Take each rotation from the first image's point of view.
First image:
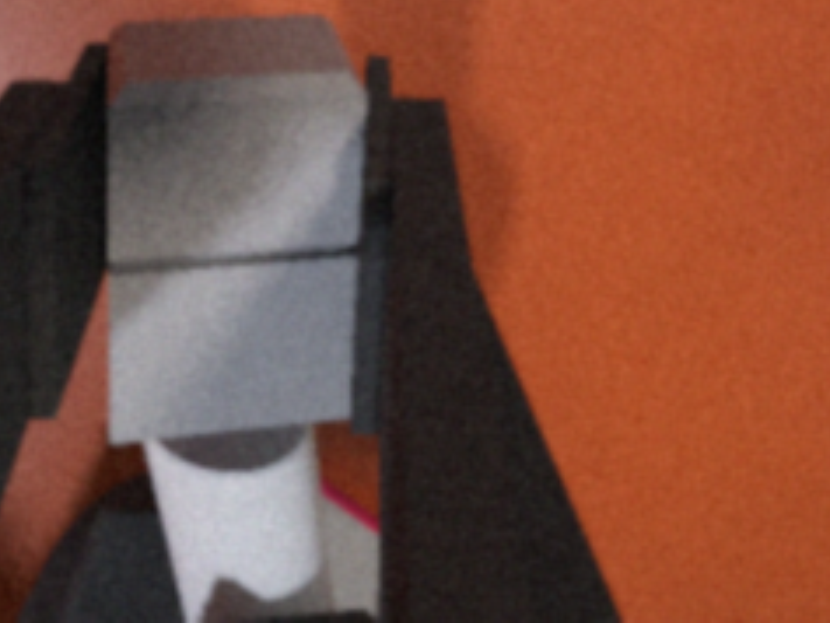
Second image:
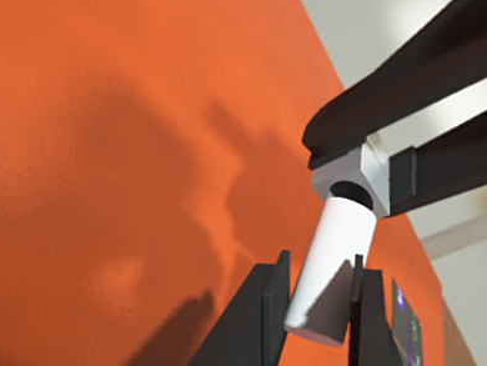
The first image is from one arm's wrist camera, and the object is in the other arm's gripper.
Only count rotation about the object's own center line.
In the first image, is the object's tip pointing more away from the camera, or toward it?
toward
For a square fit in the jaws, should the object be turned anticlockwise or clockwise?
clockwise
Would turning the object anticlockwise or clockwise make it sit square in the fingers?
clockwise
